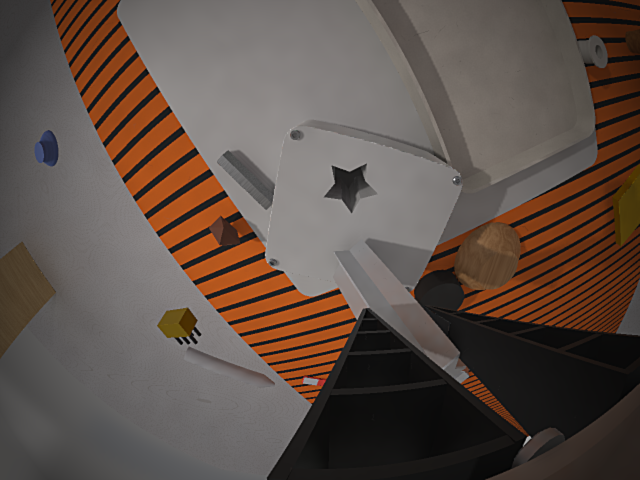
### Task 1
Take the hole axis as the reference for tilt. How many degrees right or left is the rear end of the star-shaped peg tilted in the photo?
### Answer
19° right.

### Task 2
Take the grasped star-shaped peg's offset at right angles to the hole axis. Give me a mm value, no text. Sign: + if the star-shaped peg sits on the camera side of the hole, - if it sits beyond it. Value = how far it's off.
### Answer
-43.0

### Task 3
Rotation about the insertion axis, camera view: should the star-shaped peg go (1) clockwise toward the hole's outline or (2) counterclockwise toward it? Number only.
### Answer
1

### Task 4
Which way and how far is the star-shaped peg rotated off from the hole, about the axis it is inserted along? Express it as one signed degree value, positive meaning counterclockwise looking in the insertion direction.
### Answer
+13°

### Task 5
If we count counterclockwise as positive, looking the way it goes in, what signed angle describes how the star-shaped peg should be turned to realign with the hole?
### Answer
-13°
